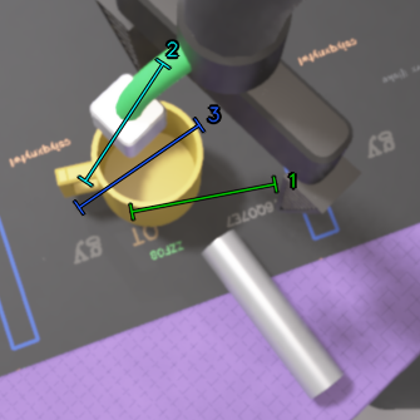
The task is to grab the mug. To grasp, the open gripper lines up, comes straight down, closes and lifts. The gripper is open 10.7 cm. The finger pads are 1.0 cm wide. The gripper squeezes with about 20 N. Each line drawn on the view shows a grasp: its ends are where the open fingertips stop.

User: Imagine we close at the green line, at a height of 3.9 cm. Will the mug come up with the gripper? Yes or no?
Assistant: No
